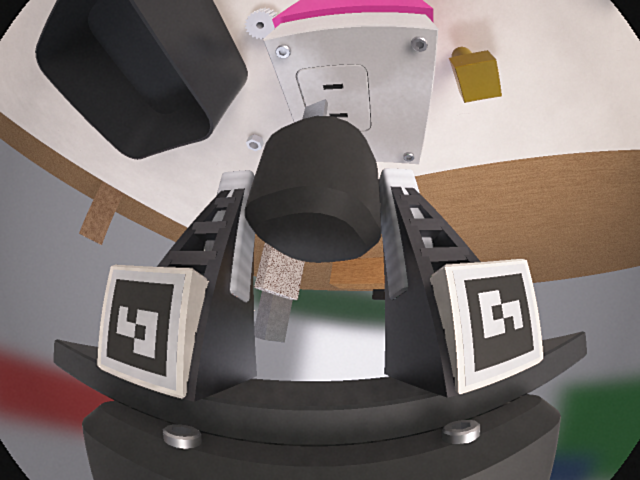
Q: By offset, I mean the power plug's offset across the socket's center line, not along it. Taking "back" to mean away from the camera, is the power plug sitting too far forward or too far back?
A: too far forward
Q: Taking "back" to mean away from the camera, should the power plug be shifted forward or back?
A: back
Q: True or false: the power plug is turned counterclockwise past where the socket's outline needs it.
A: True
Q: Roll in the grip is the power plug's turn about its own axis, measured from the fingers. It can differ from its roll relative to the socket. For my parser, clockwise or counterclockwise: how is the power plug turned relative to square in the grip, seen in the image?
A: counterclockwise
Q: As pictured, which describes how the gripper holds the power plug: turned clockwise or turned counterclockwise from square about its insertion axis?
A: It's held turned counterclockwise from square.
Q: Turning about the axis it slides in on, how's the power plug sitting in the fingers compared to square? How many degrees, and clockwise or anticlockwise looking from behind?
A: 27.9 degrees anticlockwise
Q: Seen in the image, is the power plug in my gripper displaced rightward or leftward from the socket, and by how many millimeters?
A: Leftward, 1.4 mm
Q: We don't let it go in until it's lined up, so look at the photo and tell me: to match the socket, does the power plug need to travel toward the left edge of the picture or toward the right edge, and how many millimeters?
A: Toward the right edge, 1.4 mm
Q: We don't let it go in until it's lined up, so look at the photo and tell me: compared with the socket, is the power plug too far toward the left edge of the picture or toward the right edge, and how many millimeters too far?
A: Toward the left edge, 1.4 mm
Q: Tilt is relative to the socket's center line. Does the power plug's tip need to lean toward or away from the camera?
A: It needs to lean toward the camera.
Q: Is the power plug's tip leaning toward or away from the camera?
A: It's leaning away from the camera.
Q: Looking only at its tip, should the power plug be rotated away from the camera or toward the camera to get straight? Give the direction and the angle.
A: Toward the camera, 3.5°
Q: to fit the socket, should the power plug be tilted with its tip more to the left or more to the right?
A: right
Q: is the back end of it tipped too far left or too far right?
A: right
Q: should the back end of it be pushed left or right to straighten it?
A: left
